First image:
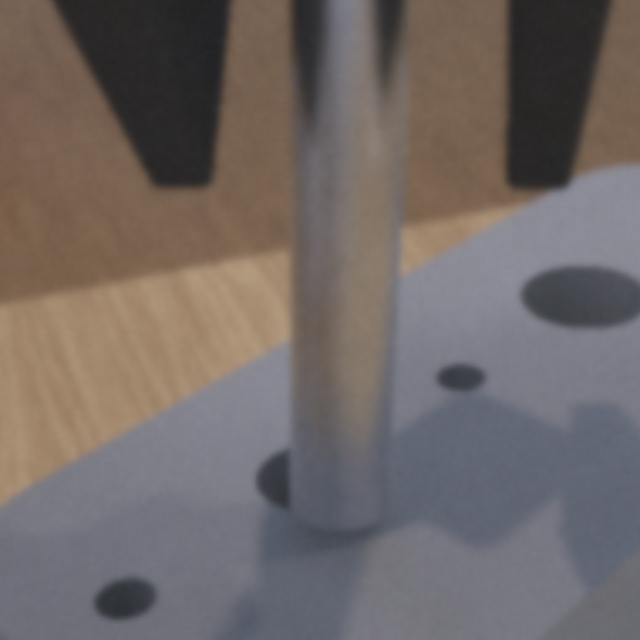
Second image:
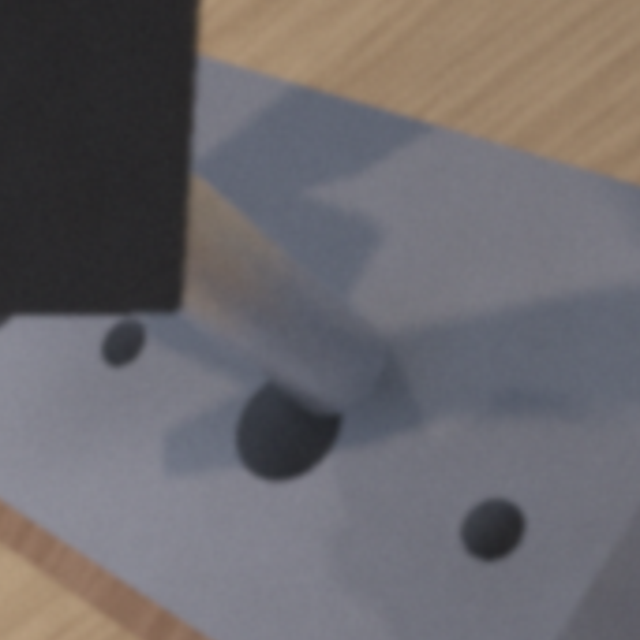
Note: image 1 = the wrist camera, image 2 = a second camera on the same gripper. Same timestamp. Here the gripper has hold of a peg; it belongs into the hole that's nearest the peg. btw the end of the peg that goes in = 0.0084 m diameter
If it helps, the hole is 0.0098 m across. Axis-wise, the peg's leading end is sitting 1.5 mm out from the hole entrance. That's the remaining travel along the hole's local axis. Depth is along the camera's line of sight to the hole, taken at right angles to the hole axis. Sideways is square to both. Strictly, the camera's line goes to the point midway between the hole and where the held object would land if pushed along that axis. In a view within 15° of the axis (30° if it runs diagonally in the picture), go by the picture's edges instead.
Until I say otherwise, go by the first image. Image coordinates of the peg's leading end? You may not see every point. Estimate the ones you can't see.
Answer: (339, 502)
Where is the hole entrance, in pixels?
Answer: (311, 476)
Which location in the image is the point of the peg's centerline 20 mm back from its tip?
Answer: (344, 284)
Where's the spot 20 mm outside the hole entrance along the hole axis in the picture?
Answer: (294, 275)
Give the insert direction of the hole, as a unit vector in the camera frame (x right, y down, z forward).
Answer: [0.02, 0.81, 0.58]
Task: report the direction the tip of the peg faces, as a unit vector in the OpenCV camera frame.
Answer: [-0.05, 0.86, 0.51]
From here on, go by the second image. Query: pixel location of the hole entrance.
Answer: (287, 425)
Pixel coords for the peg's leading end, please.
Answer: (339, 367)
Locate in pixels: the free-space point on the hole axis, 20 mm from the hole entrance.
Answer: (155, 325)
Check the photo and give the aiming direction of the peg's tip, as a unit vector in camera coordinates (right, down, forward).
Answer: [0.65, 0.34, 0.68]
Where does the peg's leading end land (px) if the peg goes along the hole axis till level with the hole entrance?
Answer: (347, 374)
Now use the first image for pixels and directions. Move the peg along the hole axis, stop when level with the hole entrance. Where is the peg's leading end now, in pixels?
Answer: (340, 516)
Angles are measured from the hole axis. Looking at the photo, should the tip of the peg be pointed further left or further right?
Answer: It should be pointed further right.
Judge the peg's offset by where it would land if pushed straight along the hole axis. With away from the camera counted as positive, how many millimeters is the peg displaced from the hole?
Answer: -6 mm
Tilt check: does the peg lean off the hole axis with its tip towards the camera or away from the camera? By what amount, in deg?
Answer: 4° towards
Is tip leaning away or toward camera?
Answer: toward
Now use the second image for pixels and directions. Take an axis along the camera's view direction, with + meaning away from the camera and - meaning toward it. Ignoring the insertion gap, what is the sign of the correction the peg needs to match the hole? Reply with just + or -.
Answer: +
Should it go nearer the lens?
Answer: No
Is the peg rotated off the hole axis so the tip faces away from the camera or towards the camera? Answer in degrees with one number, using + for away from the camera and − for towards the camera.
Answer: -6
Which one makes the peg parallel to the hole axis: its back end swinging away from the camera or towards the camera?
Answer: towards
